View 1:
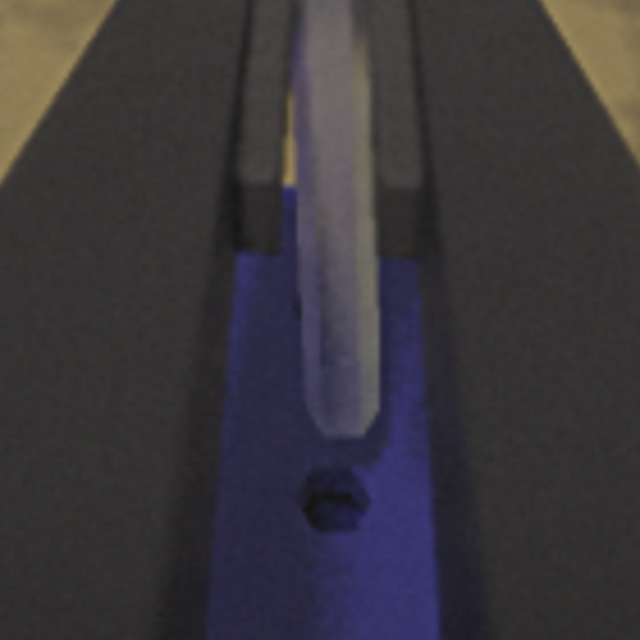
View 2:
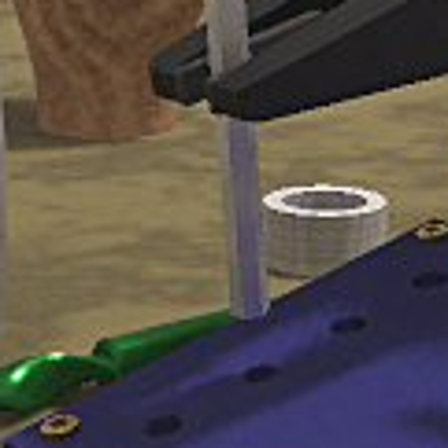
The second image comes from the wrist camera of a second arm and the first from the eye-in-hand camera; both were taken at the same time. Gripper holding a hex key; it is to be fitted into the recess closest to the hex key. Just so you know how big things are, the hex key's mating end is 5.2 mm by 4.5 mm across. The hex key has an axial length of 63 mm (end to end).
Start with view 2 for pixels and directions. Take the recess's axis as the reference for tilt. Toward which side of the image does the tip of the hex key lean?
Left

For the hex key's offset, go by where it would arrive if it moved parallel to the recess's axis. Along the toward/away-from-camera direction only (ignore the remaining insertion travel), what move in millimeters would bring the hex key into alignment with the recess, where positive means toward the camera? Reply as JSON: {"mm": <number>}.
{"mm": 0.8}

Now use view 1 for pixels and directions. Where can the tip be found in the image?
(342, 410)

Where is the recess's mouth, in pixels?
(332, 496)

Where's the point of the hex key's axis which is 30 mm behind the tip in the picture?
(331, 51)

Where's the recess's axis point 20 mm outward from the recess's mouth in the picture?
(336, 268)

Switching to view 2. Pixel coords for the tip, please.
(250, 313)

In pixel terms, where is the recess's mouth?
(259, 372)

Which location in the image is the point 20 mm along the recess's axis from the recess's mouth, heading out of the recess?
(238, 237)

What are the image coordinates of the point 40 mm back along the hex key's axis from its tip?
(227, 33)

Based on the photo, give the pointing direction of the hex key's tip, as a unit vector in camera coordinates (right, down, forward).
[0.04, 0.97, 0.25]

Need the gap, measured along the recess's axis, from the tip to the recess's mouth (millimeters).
8.5 mm

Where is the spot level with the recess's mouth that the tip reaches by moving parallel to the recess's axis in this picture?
(259, 370)

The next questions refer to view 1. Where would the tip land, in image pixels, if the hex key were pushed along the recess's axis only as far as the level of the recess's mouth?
(341, 503)
